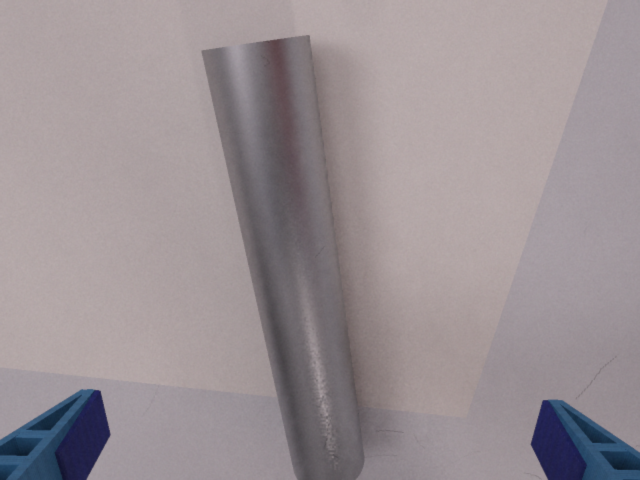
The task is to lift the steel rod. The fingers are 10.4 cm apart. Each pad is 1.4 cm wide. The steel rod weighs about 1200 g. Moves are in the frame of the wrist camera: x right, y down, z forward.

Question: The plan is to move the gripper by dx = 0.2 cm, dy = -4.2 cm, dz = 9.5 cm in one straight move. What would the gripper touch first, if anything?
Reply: The table

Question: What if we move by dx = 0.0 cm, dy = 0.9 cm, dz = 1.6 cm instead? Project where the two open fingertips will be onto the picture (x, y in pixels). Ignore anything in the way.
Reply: [132, 422] and [509, 431]

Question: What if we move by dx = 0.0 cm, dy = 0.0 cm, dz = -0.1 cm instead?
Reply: [103, 414] and [538, 424]

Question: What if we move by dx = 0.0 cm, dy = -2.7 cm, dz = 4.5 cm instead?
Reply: [167, 282] and [473, 289]

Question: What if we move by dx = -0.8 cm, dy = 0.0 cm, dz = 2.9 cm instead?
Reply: [125, 377] and [466, 384]
